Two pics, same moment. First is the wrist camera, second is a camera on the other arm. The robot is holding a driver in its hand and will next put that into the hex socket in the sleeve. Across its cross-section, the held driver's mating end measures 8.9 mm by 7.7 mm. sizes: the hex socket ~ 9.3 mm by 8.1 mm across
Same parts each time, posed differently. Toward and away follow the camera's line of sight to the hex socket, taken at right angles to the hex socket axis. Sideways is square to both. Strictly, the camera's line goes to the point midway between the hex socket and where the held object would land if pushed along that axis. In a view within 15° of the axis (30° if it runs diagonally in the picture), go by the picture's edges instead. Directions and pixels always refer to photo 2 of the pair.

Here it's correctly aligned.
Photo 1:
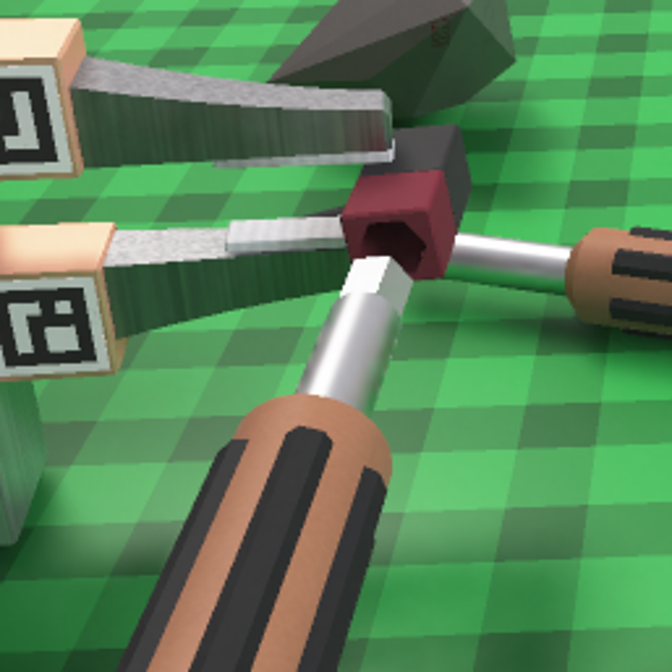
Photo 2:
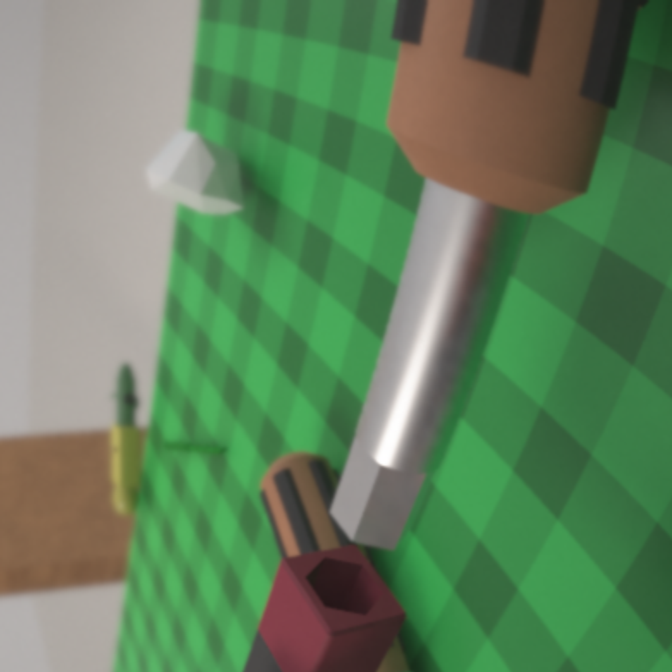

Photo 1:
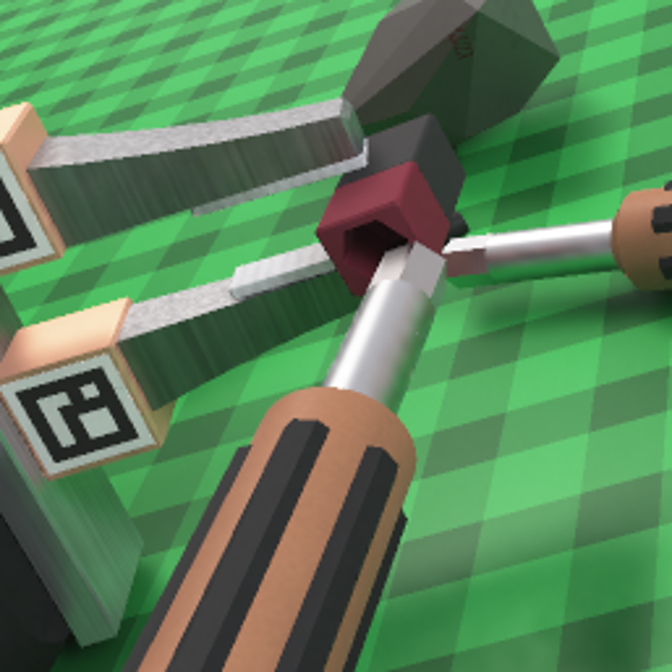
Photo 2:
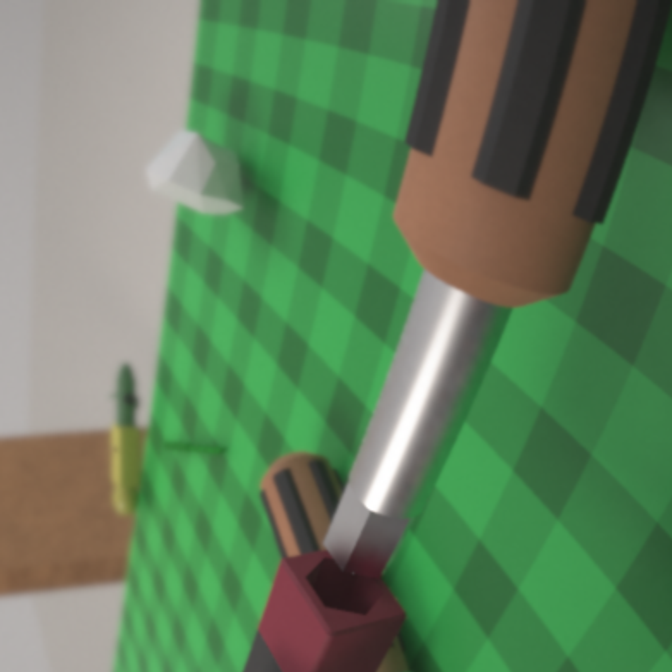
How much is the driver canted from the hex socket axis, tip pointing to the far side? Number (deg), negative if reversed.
2

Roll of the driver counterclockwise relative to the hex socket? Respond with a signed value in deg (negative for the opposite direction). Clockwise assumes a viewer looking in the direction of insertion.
2
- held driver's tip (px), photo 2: [357, 554]
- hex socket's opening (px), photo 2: [344, 585]
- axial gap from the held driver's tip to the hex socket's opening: 0 mm
